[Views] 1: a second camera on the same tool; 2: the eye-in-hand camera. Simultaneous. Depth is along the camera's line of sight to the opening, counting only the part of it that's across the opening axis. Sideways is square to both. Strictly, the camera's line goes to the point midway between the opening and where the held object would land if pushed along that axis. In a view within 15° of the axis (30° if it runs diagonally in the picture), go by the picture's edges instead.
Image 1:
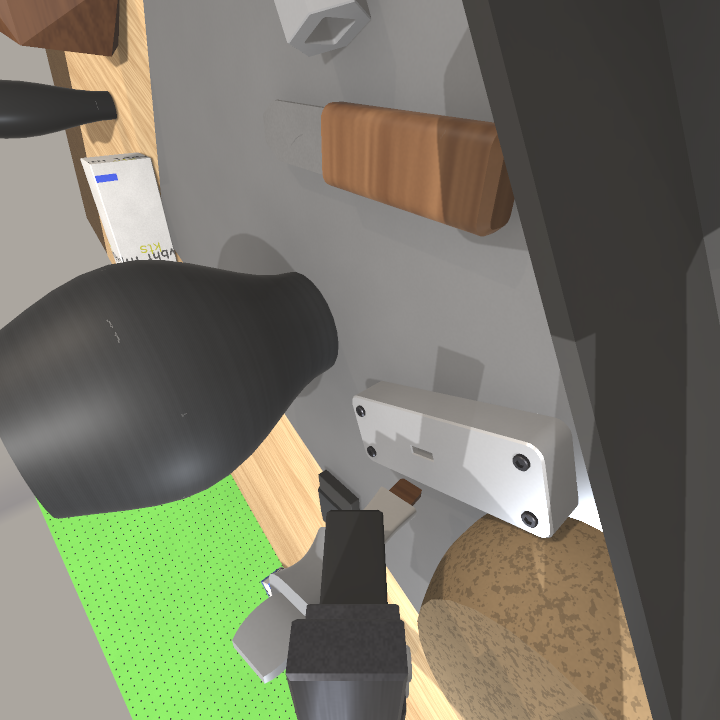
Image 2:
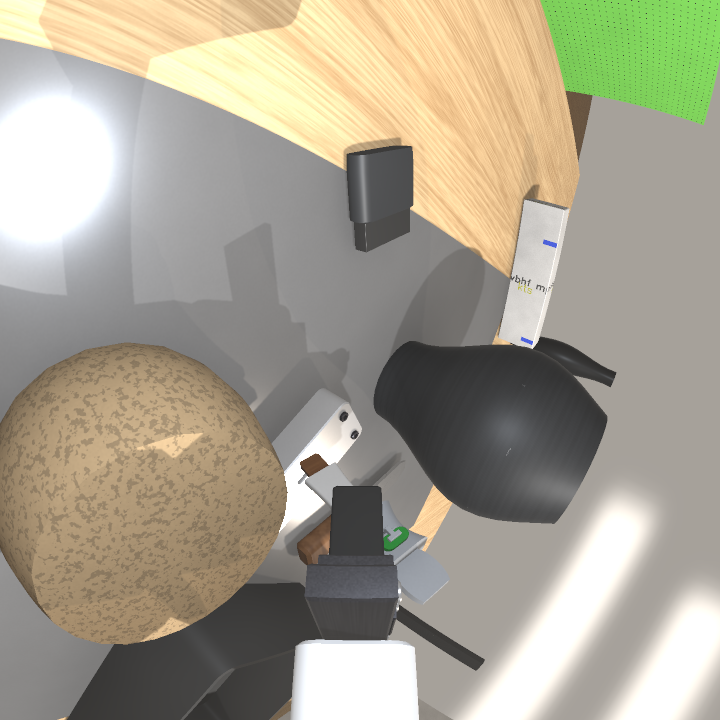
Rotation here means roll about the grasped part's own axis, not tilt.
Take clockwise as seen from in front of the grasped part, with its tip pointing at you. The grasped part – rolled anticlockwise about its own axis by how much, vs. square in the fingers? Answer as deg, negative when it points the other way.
0.2

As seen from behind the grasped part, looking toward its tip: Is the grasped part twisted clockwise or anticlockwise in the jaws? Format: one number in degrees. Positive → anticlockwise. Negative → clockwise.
-0.2
